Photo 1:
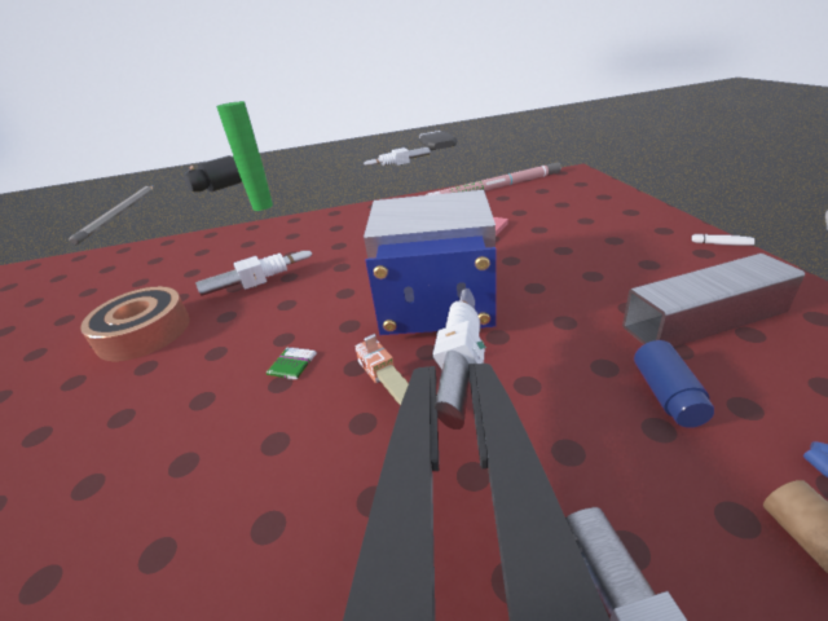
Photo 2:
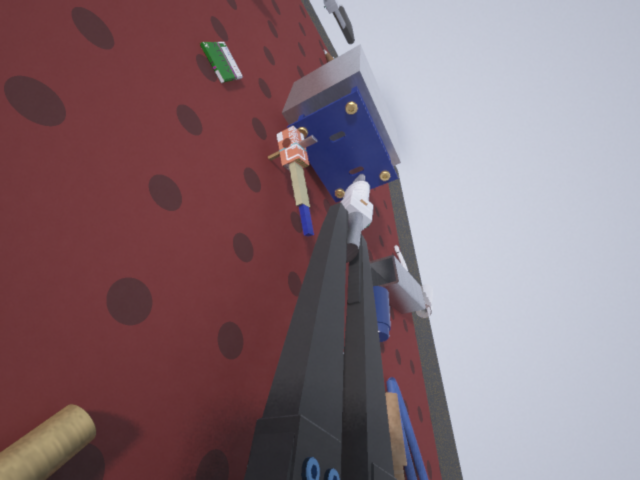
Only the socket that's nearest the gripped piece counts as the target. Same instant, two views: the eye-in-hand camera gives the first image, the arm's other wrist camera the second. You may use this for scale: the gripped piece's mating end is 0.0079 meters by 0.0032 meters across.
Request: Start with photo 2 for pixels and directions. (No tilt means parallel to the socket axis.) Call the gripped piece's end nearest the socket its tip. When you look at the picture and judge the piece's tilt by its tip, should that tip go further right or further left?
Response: The tip should go further left.

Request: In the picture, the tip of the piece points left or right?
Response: right
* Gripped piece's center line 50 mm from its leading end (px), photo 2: (349, 230)
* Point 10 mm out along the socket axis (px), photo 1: (463, 304)
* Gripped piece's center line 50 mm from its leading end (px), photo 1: (455, 377)
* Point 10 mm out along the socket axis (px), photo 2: (356, 182)

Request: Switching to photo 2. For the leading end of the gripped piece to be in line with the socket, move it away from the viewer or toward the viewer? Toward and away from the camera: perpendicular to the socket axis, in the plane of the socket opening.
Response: Toward

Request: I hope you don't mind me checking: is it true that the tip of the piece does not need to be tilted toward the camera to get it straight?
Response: No

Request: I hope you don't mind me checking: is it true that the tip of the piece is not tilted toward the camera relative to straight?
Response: Yes
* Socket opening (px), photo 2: (356, 171)
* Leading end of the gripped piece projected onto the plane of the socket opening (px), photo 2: (359, 174)
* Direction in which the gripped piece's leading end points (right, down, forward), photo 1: [0.19, -0.56, 0.80]
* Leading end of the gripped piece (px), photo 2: (359, 177)

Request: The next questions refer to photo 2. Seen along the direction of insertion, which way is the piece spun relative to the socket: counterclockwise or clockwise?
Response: It's spun counterclockwise.

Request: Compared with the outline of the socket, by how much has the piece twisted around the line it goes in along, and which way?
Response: Anticlockwise, 24°.
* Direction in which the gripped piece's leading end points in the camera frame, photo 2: [0.17, -0.58, 0.80]
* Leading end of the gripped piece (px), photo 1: (468, 293)

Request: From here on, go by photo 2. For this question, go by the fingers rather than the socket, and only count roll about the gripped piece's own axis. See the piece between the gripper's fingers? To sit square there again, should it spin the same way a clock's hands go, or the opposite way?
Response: It should spin the same way as a clock's hands, by 24°.
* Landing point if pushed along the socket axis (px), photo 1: (468, 289)
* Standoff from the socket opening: 3.0 mm
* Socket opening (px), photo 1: (461, 291)
